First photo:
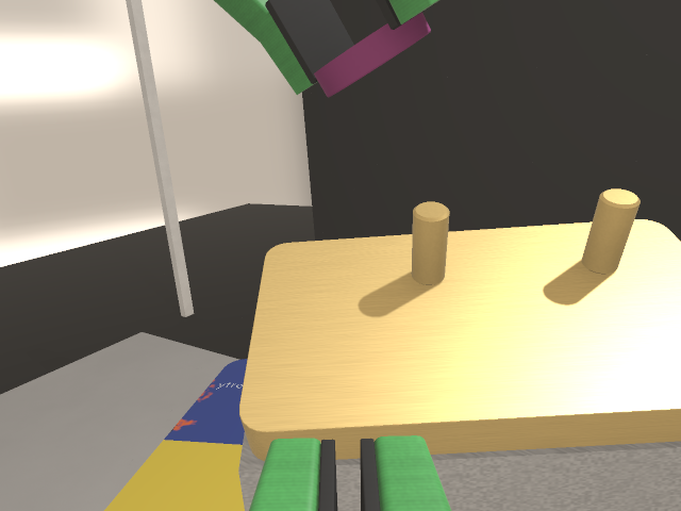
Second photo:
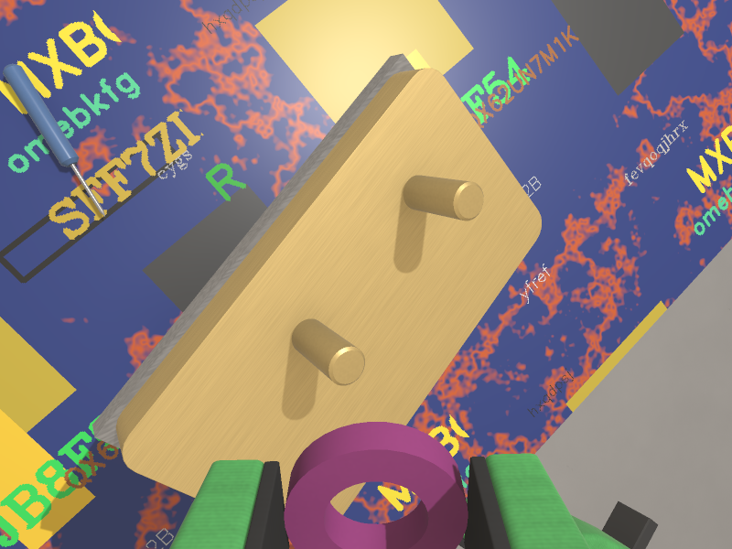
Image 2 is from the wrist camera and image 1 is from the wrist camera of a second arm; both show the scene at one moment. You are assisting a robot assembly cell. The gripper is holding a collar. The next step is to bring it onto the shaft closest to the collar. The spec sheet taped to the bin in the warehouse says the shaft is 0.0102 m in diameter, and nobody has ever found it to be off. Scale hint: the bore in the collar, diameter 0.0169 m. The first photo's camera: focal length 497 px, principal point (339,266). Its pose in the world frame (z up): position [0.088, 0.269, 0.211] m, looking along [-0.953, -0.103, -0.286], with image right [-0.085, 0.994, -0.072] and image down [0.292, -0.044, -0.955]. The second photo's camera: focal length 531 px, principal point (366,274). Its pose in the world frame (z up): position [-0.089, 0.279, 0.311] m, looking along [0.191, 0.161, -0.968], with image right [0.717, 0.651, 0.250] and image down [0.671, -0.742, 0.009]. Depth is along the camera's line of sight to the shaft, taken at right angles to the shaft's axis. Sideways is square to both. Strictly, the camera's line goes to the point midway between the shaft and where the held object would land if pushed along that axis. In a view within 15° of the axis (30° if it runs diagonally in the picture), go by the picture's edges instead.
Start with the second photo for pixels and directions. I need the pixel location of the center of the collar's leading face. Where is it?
(375,488)
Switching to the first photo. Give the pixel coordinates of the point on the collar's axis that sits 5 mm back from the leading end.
(368,46)
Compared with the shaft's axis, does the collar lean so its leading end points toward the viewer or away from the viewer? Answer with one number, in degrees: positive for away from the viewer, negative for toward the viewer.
-13
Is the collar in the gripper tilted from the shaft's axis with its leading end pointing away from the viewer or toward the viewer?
Toward
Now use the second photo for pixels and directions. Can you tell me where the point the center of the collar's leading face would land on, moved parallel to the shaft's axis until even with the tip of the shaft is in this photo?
(289,396)
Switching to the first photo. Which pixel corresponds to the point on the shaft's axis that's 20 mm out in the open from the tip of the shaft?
(434,143)
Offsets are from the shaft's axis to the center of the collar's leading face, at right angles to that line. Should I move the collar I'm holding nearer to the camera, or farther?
I should move it nearer.
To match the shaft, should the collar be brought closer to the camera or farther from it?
Closer
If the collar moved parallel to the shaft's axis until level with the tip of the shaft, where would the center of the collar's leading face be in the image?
(381,197)
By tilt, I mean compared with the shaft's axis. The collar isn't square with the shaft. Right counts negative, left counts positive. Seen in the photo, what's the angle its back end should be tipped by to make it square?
-29°
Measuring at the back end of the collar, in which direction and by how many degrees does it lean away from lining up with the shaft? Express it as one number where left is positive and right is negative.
+29°
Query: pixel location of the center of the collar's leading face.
(378,65)
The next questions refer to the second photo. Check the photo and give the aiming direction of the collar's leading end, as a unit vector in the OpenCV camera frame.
[0.00, -0.41, 0.91]
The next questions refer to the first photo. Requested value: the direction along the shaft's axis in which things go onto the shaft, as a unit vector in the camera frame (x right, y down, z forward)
[0.07, 0.79, 0.61]
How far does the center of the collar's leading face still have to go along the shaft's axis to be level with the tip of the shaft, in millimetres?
37.9 mm
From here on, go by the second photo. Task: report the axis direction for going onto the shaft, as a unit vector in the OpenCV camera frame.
[-0.51, -0.23, 0.83]
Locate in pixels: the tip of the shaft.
(348,367)
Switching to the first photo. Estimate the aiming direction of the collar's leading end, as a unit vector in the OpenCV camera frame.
[0.52, 0.80, 0.31]
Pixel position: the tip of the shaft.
(431,209)
